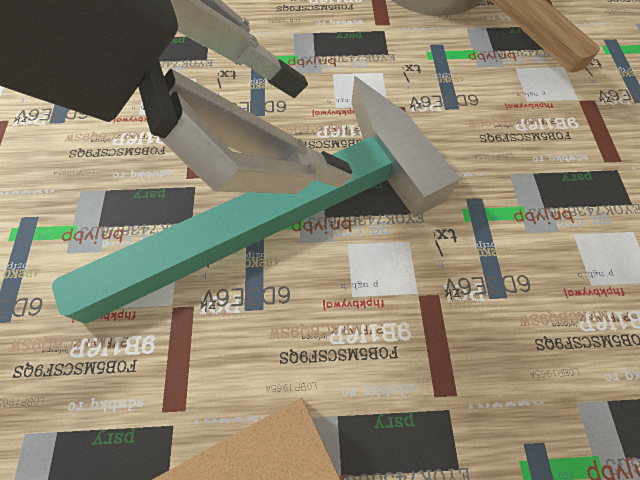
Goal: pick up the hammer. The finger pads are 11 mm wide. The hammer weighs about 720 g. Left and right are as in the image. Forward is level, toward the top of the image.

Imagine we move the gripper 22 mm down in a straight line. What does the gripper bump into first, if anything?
Nothing
